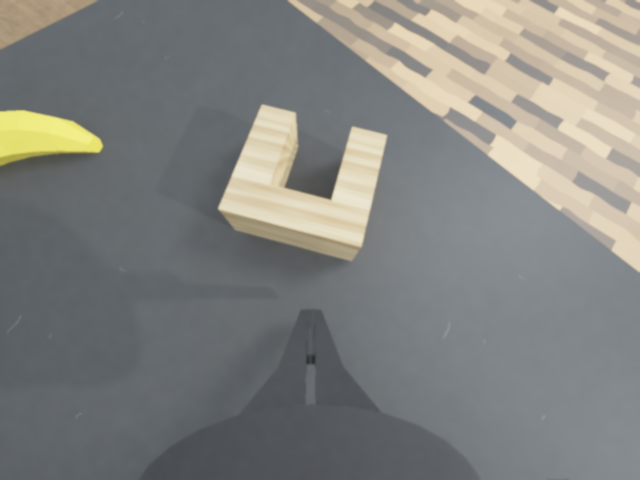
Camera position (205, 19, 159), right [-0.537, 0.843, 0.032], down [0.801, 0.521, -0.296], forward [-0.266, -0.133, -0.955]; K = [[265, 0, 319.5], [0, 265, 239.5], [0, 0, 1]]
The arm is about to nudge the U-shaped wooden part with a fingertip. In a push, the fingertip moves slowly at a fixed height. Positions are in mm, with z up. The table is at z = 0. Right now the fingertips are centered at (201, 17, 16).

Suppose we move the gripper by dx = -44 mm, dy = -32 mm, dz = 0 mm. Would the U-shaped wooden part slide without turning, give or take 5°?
Yes.
